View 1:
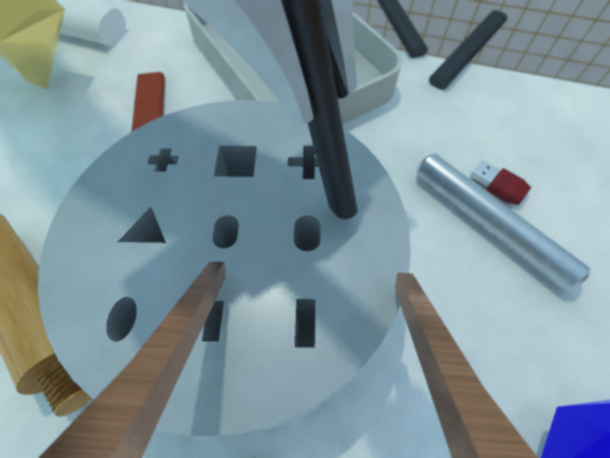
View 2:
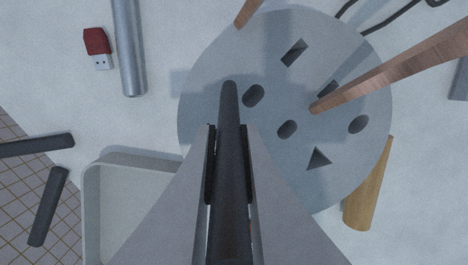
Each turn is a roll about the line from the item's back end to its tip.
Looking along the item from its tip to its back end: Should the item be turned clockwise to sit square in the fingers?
yes
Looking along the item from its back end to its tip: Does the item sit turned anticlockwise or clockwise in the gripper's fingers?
clockwise
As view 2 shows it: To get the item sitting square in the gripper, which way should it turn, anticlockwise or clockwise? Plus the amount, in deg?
anticlockwise, 15 degrees
